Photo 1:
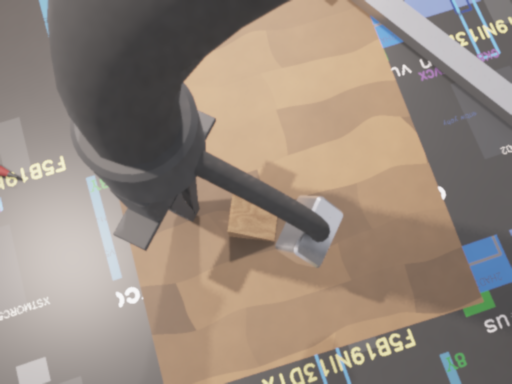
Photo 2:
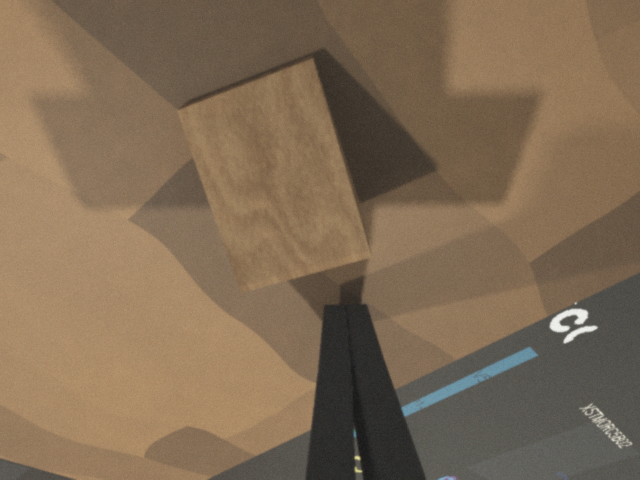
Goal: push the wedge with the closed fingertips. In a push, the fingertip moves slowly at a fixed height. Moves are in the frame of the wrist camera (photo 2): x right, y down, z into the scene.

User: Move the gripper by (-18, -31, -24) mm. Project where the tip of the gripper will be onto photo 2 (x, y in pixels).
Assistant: (279, 221)

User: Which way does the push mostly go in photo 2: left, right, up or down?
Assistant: up

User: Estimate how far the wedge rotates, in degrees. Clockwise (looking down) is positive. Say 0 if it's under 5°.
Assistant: 19

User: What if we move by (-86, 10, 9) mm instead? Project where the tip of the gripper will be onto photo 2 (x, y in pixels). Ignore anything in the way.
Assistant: (89, 345)

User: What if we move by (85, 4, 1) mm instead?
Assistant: (612, 337)
